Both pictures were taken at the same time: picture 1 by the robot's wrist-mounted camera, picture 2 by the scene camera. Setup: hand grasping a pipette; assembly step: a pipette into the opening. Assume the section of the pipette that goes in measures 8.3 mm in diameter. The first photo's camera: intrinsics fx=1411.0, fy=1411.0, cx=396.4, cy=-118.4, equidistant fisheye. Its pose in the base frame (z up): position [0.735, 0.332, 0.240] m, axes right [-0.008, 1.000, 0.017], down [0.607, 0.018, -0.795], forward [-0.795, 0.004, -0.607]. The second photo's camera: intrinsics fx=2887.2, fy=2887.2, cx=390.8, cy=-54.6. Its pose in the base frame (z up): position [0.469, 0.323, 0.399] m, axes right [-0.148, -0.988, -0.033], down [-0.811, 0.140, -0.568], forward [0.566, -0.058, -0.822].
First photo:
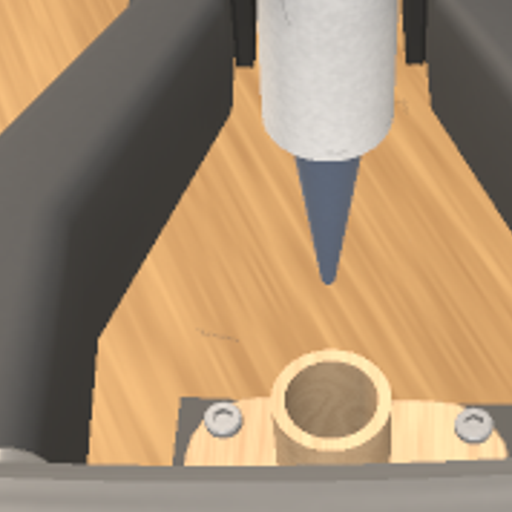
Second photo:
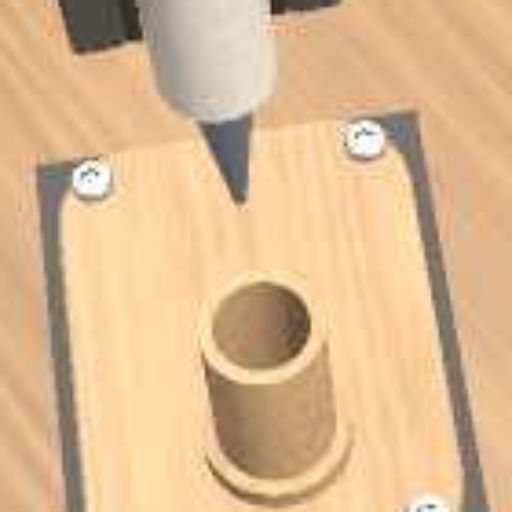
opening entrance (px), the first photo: (331, 399)
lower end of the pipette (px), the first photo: (328, 278)
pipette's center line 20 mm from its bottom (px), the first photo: (327, 165)
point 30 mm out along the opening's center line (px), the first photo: (326, 264)
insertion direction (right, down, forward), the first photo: [-0.02, 0.79, 0.61]
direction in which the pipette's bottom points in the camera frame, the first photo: [-0.03, 0.80, 0.61]
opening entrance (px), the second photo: (261, 326)
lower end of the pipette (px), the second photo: (239, 198)
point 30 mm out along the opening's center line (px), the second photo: (243, 206)
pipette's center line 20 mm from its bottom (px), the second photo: (223, 109)
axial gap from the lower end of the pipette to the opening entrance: 29.3 mm
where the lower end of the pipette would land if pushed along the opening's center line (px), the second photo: (257, 315)
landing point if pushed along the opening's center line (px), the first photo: (332, 409)

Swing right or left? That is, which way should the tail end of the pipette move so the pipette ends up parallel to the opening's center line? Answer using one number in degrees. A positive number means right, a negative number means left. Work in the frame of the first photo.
-1

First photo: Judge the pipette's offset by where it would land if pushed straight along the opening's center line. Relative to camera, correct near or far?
Far

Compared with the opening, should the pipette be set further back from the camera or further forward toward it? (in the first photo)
Further back

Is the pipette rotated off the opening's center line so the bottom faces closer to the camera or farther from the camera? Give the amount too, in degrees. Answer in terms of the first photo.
0°

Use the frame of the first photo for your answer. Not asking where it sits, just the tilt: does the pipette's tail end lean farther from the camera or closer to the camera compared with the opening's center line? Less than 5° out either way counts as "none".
none
